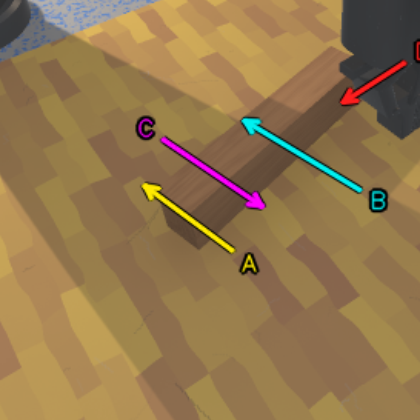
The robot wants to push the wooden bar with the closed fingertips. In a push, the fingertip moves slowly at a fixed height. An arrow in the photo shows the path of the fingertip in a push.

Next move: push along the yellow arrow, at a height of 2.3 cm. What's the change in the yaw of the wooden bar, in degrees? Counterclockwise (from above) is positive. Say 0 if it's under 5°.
-28
